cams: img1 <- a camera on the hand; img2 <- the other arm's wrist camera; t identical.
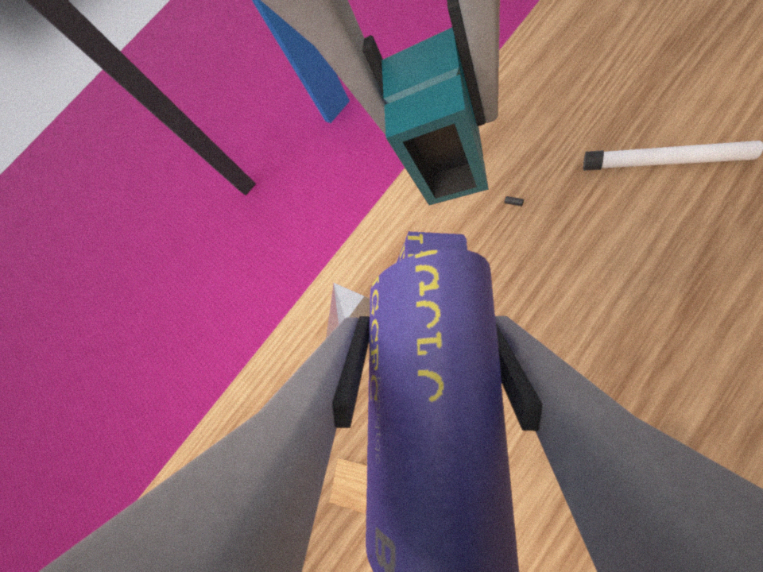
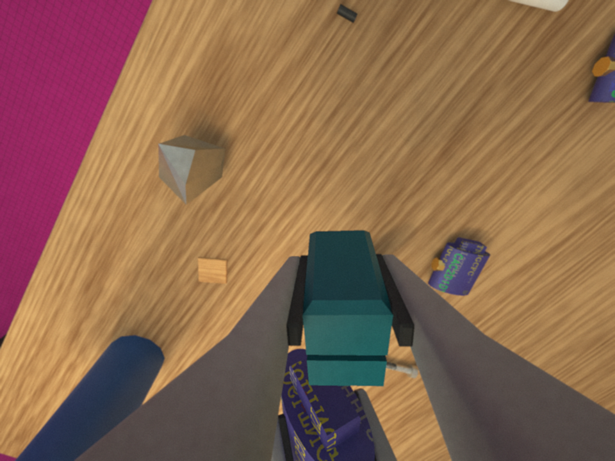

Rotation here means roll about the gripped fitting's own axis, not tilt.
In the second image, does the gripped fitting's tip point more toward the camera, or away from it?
Toward
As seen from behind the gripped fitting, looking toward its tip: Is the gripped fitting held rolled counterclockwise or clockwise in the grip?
Clockwise
